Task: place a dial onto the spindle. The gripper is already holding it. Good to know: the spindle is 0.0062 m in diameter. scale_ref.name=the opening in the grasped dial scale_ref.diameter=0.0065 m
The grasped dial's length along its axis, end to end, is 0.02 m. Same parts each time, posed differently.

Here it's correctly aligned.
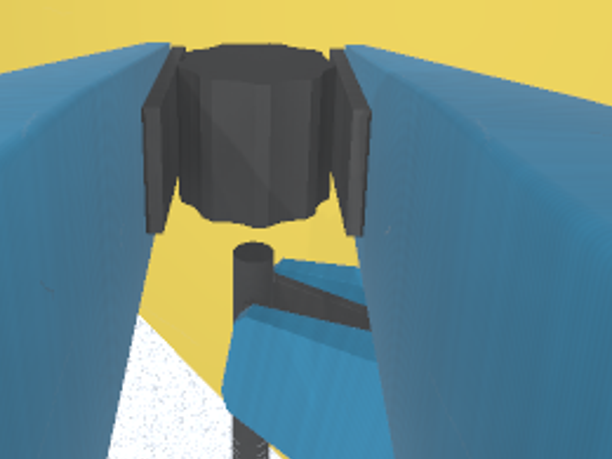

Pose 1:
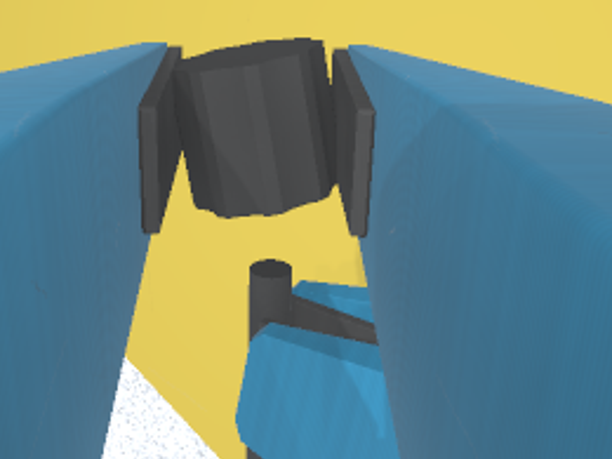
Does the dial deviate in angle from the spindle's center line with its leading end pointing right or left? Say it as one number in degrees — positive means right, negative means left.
11

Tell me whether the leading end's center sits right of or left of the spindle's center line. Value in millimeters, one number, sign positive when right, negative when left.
-0.5
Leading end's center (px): (268, 188)

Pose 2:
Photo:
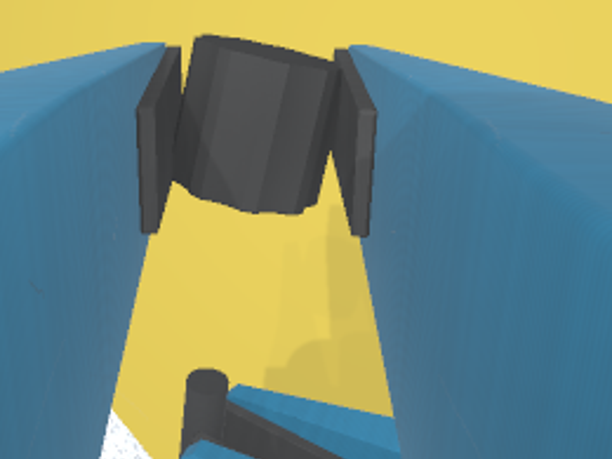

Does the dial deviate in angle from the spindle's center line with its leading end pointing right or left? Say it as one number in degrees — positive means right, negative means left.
-6

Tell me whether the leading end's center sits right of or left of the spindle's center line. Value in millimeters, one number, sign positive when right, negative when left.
1.9
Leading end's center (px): (241, 187)

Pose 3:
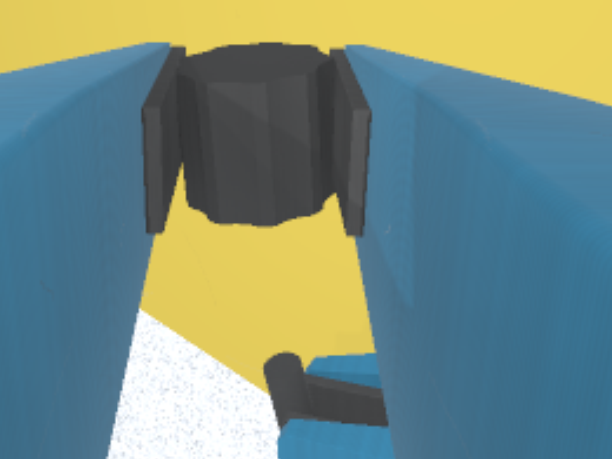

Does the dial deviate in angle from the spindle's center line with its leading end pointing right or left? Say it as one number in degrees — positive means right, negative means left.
-9

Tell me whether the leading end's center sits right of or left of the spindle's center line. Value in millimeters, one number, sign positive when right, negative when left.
3.5
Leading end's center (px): (261, 192)

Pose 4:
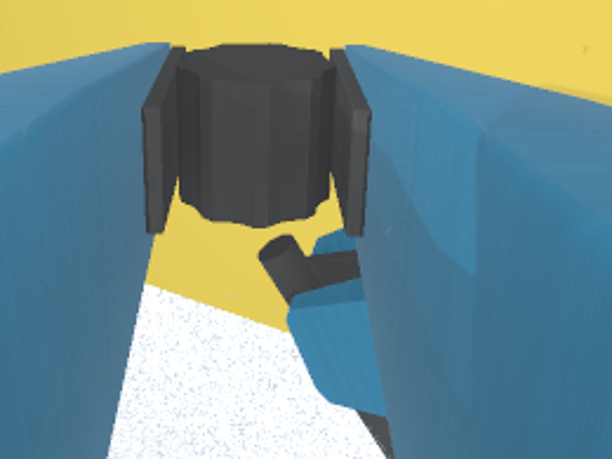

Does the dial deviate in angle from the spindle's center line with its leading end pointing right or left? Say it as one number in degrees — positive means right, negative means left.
-29

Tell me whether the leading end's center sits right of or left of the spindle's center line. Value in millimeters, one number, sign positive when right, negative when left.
1.6
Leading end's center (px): (254, 193)

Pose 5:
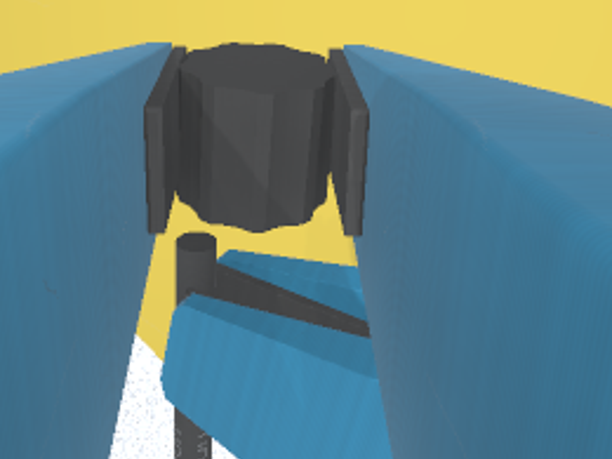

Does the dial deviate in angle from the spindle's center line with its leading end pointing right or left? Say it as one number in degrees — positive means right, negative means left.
-1

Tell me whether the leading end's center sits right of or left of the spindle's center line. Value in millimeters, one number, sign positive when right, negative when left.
7.9
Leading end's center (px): (251, 193)

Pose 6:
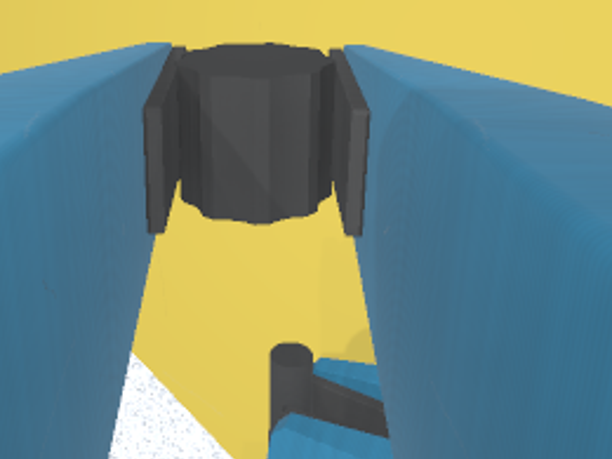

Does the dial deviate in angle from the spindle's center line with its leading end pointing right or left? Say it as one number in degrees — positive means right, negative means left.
0

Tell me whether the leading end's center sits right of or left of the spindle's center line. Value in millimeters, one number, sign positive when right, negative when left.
-5.4
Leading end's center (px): (255, 192)

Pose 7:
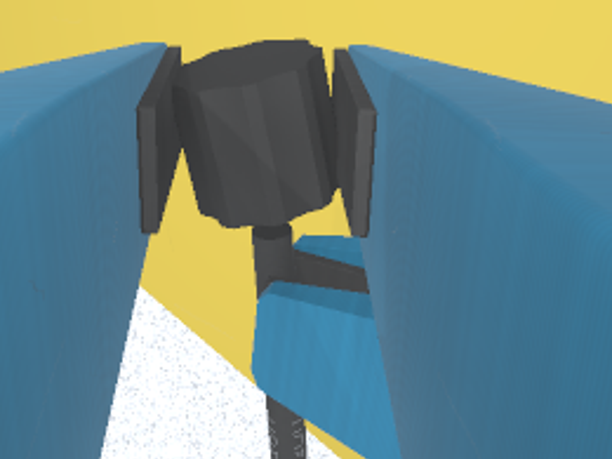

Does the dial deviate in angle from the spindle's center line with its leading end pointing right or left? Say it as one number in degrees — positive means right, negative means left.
7

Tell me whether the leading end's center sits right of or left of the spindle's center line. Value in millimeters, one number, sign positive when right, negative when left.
0.4
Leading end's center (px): (271, 191)
